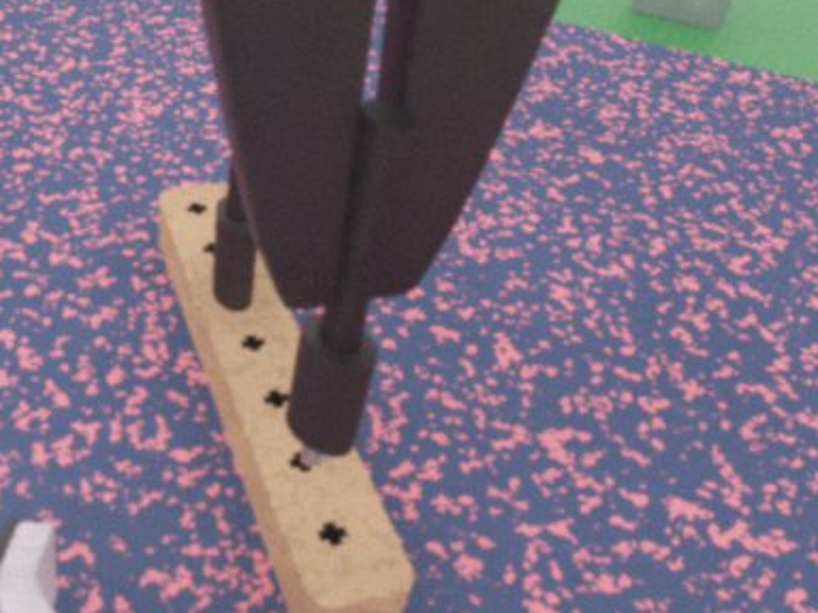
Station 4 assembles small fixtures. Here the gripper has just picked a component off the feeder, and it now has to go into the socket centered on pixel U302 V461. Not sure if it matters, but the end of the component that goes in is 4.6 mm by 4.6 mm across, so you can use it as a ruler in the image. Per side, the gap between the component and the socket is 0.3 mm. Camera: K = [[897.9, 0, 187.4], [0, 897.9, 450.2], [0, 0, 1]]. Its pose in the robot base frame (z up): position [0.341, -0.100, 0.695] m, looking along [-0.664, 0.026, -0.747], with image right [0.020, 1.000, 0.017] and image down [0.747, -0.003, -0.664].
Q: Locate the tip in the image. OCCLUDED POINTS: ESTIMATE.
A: (312, 458)
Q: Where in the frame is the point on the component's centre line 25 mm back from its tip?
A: (335, 357)
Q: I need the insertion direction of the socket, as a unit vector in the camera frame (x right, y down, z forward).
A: [-0.02, 0.66, 0.75]
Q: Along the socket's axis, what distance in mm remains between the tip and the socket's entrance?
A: 10.2 mm
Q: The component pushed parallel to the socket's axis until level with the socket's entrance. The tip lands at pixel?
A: (306, 494)
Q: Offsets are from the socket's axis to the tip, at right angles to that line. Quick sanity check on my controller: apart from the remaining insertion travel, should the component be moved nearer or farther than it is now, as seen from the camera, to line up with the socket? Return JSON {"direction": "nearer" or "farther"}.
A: {"direction": "farther"}
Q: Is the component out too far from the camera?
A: No
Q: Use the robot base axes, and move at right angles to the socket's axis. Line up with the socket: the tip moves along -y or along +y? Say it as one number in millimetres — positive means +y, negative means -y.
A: 0.2
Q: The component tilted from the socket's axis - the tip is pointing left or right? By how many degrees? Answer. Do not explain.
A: 1 deg left
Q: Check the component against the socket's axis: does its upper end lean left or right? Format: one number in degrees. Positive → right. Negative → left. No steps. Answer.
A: 1
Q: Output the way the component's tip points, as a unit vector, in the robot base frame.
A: [-0.03, -0.02, -1.00]
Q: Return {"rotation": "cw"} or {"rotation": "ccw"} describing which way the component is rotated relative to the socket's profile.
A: {"rotation": "ccw"}
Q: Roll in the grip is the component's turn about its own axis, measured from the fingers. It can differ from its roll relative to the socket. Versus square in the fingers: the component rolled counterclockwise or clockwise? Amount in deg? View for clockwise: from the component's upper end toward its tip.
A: Hard to tell from this view: probably between 13 deg counterclockwise and 42 deg counterclockwise. I'd look again from closer, or from another side.
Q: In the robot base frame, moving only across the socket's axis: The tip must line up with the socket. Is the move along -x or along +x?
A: -x
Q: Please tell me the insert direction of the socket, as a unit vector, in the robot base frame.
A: [0.00, 0.00, -1.00]
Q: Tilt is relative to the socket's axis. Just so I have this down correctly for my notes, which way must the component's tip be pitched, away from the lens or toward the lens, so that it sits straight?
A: Toward
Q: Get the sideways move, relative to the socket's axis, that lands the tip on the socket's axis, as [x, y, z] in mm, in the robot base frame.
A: [-8.0, 0.2, 0.0]
